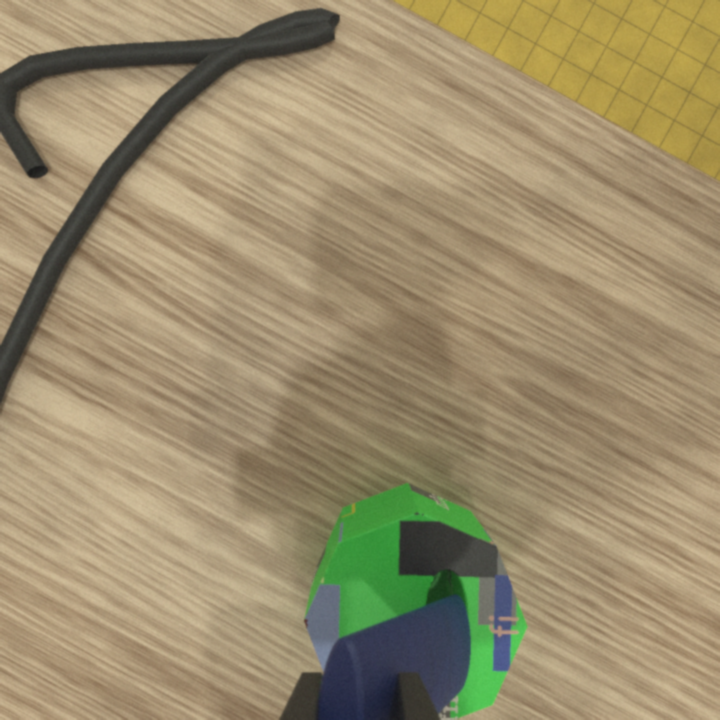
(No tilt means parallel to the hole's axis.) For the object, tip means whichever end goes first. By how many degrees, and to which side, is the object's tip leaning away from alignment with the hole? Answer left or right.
19 degrees, right
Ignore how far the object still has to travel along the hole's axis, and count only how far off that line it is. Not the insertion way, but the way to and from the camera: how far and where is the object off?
4.0 mm too far from the camera
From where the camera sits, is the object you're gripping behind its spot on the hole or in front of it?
Behind
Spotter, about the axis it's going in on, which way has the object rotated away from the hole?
Counterclockwise
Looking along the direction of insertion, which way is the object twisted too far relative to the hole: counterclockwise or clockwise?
counterclockwise
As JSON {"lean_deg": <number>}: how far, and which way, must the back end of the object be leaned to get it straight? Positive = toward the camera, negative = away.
{"lean_deg": -27}
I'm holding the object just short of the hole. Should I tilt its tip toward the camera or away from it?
Toward the camera.
